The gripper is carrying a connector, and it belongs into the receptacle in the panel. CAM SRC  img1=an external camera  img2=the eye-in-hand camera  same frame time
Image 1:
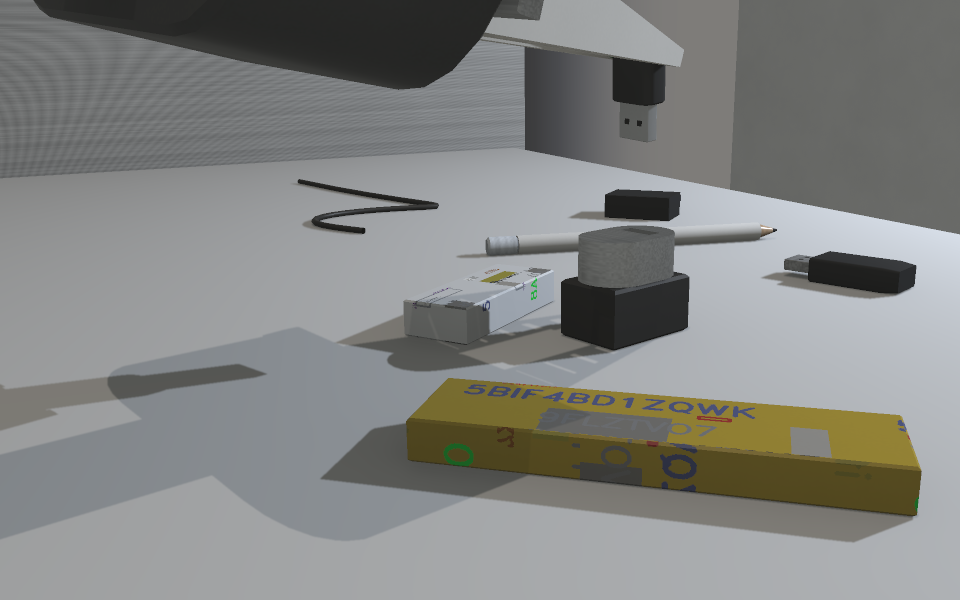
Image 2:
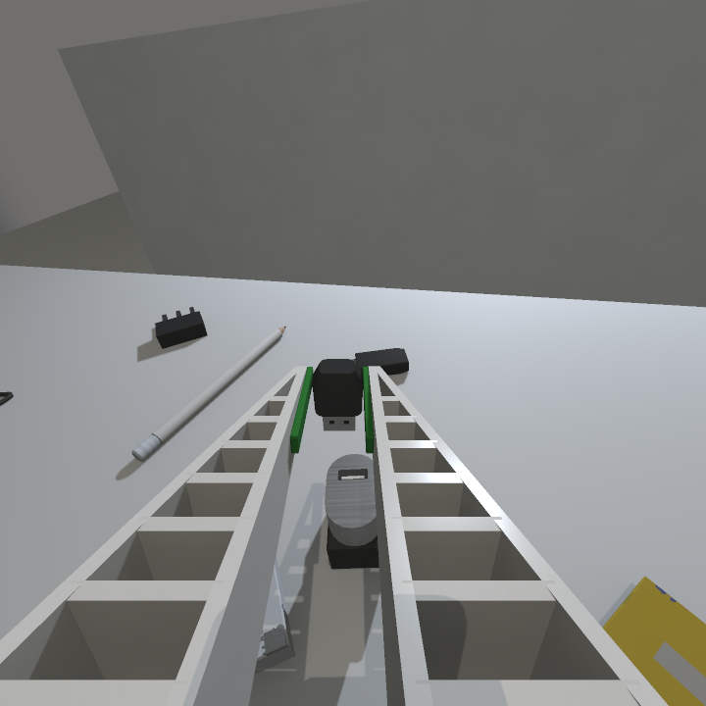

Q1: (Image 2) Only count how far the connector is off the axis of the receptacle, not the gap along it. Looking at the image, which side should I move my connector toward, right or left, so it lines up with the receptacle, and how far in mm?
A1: Right, 2.4 mm

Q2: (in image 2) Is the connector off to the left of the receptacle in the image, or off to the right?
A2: It's off to the left.

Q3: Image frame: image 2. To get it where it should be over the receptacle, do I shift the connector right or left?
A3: right

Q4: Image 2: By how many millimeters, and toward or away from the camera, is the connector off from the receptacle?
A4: 1.0 mm away from the camera.

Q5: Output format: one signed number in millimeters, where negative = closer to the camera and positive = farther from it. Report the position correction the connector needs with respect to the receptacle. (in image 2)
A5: -1.0

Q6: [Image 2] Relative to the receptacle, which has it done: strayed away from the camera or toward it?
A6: away

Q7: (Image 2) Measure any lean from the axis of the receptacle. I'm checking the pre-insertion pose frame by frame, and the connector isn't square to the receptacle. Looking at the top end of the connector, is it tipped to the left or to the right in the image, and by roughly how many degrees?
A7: To the right, about 4°

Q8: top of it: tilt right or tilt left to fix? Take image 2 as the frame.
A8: left

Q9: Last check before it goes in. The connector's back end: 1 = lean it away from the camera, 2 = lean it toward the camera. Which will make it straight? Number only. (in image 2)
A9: 1
